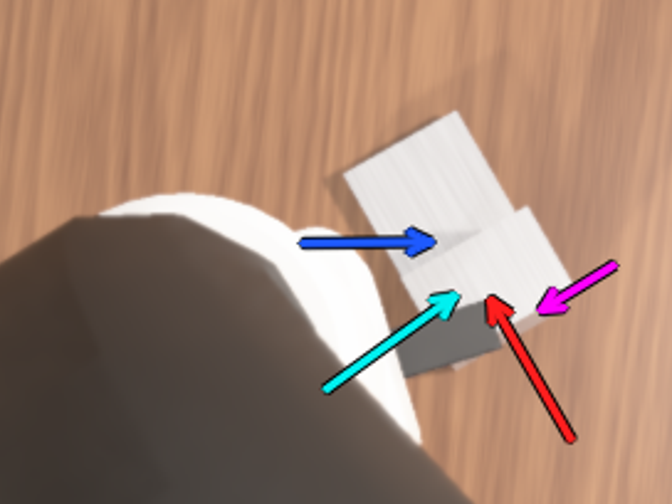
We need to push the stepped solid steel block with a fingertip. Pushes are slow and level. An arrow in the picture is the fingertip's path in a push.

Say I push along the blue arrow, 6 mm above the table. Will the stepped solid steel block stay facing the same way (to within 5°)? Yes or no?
No
